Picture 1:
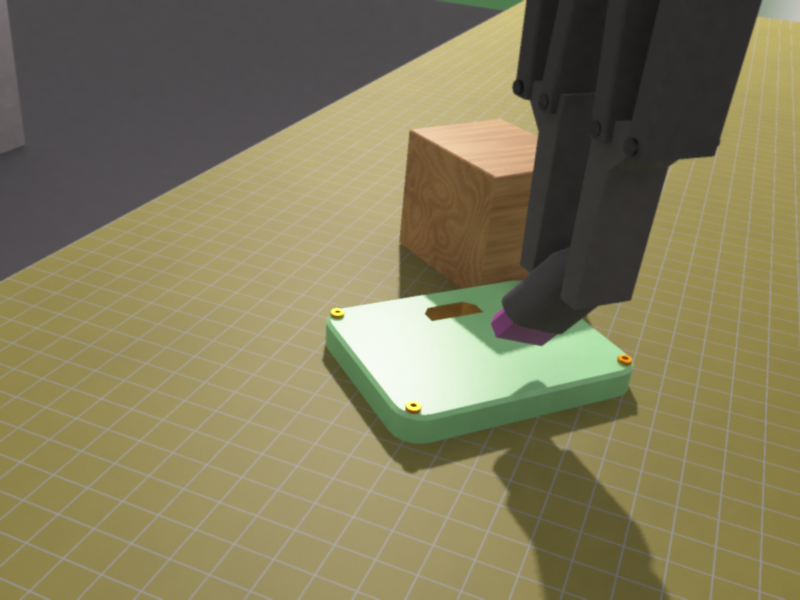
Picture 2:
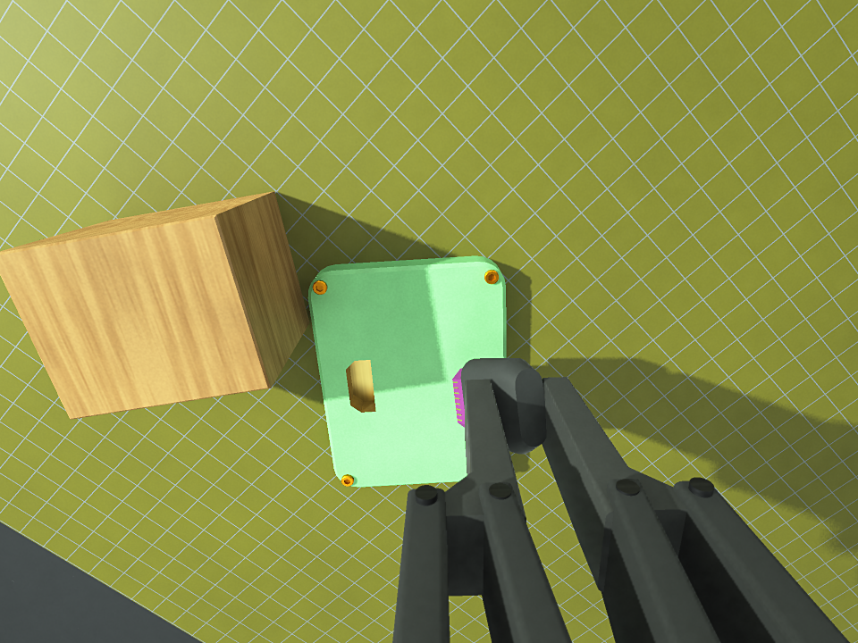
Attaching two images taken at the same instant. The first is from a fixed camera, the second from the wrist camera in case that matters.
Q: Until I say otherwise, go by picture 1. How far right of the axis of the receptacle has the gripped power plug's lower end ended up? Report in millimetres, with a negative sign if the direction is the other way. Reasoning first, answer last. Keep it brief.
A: Tip at (514, 330), receptacle at (451, 310)
Gap along the axis ≈ 14.2 mm
Pushed straight in, it lands at (508, 365)
Its miss has a component of 64.2 px right
Scale that way ≈ 2.74 px/mm
Offset = 64.2 / 2.74 = 23.4 mm
Final answer: 23.4
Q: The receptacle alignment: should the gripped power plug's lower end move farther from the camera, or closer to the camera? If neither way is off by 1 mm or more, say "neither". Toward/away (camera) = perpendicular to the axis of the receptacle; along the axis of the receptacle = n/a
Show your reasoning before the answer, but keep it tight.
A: Picture 1: tip at (514, 330), receptacle at (451, 310)
Picture 2: tip at (466, 398), receptacle at (360, 387)
Let g be the gap along the axis, d the offset away from picture 1's camera, and s the offset to the right in picture 1
s ≈ 23.5 mm
In picture 1 it looks -4.1 mm out along the axis: 0.87 g + 0.48 d - 0.02 s = -4.1
In picture 2 it looks 38.4 mm across the axis (right is positive): -0.96 d + 0.29 s = 38.4
Solving: g = 14.0 mm, d = -32.9 mm
Final answer: farther
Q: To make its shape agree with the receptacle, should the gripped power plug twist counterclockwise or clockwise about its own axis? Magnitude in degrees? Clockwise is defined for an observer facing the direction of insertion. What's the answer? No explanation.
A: 2 degrees counterclockwise
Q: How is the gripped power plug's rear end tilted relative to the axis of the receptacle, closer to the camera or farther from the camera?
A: closer
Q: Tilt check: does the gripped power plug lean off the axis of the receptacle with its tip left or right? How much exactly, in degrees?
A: 33 degrees left
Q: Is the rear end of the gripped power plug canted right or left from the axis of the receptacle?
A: right
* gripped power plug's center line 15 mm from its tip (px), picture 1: (544, 306)
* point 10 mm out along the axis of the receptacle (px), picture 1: (454, 287)
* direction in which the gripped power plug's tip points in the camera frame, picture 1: [-0.57, 0.56, 0.59]
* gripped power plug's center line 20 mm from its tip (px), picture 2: (495, 402)
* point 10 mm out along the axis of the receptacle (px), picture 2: (357, 399)
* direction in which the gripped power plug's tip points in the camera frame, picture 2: [-0.43, 0.07, 0.90]
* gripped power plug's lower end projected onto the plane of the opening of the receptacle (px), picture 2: (463, 380)
